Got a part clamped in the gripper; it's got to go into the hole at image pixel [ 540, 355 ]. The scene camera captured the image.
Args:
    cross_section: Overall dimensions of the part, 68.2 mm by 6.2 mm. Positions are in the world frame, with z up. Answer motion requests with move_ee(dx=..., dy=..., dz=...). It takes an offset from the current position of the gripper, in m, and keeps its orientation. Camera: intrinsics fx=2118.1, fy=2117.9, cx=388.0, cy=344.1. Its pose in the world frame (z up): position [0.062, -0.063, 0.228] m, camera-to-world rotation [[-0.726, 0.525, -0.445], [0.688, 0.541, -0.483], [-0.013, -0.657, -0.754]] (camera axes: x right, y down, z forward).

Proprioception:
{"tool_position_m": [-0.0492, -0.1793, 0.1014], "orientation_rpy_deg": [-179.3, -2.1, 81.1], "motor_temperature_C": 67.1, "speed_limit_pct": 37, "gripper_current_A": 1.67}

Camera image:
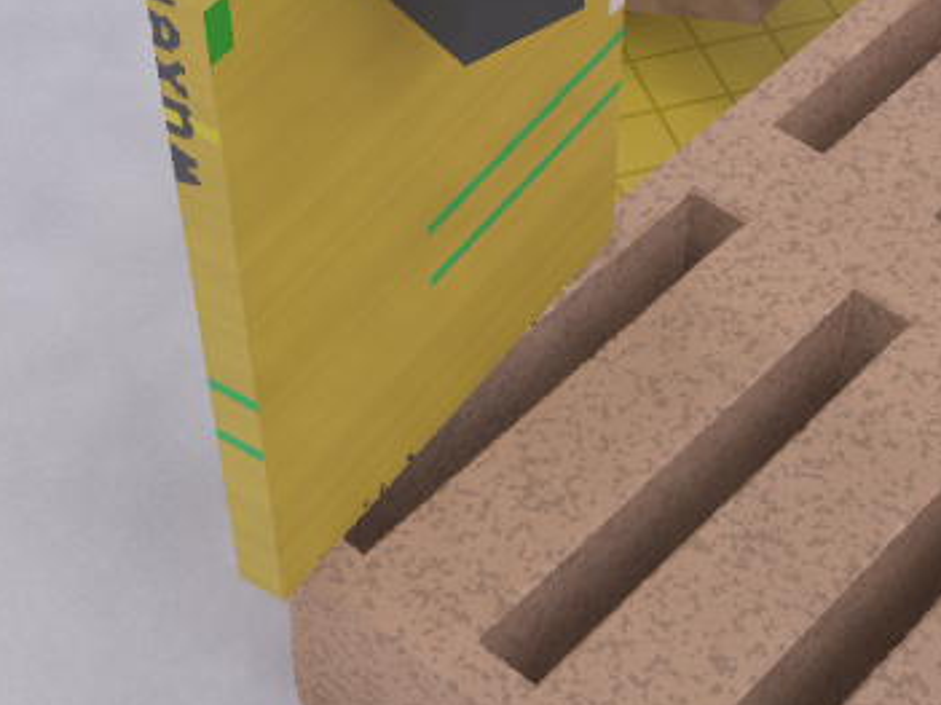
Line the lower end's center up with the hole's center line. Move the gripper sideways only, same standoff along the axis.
move_ee(dx=-0.0133, dy=0.0039, dz=0.0000)
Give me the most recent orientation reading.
[-179.3, -2.1, 81.1]
